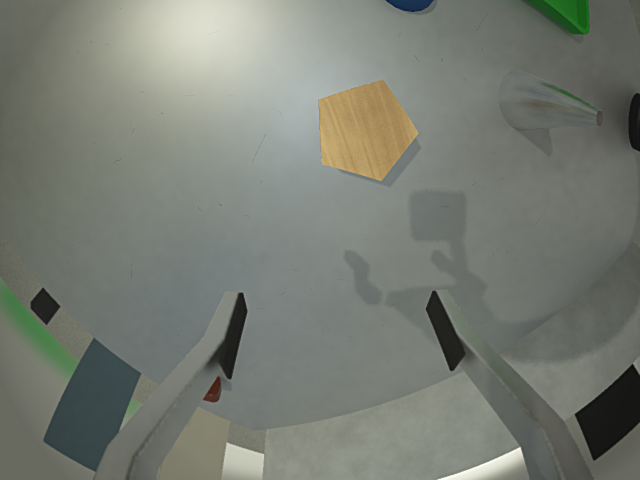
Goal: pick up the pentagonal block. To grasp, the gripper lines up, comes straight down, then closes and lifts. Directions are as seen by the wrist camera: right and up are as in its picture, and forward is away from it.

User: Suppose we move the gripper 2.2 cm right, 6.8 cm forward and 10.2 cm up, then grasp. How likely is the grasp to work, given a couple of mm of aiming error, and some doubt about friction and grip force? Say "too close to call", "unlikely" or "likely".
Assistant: likely

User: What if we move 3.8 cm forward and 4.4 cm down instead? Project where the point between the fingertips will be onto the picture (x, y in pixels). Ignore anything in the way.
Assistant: (333, 360)

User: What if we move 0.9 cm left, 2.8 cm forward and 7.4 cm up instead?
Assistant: (318, 141)

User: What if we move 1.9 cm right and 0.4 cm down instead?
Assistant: (388, 310)

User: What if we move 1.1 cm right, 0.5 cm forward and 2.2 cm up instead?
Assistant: (368, 244)

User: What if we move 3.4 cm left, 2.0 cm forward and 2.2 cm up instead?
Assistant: (262, 245)

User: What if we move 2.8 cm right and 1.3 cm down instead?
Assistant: (407, 332)

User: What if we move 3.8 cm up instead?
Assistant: (340, 204)

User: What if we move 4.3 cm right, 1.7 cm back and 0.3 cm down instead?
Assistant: (462, 315)
